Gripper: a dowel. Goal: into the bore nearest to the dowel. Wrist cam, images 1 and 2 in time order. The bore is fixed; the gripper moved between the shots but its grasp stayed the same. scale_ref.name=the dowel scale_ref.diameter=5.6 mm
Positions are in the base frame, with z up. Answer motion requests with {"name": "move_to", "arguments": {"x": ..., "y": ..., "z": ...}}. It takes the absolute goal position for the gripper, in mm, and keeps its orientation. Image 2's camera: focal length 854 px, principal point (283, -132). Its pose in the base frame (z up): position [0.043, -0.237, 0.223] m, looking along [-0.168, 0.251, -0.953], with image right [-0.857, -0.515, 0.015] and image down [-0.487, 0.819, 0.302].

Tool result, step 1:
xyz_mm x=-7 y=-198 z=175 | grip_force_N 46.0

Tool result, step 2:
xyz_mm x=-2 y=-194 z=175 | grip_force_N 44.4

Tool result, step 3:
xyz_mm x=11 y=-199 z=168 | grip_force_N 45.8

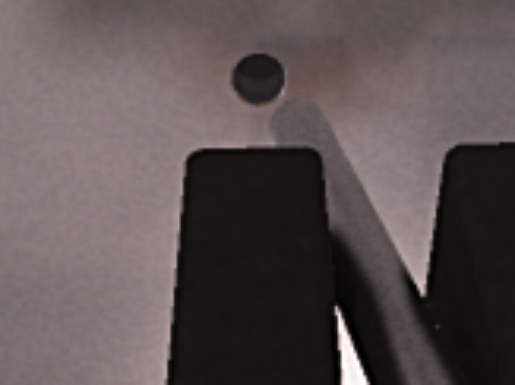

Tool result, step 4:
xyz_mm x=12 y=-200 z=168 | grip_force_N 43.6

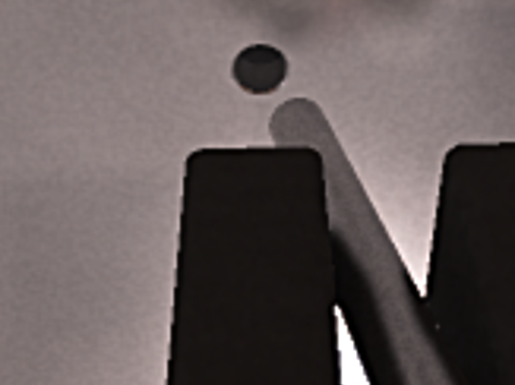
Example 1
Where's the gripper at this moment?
x=12 y=-200 z=168
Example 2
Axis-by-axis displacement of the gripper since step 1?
x=19 y=-2 z=-7
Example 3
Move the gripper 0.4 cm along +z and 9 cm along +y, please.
{"name": "move_to", "arguments": {"x": 12, "y": -110, "z": 172}}
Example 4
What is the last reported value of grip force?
43.6 N
